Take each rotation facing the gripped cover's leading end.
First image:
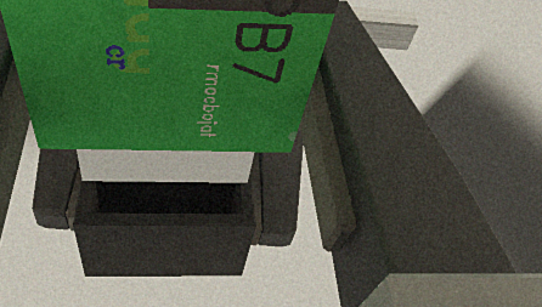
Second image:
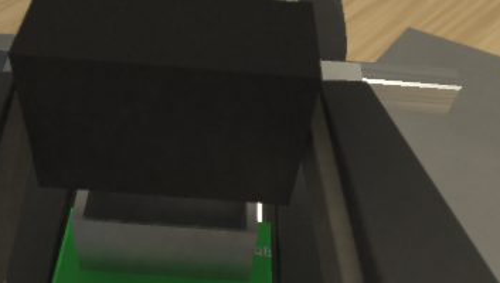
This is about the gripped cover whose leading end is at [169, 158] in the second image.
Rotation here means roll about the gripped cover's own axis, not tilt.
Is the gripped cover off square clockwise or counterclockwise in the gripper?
Counterclockwise
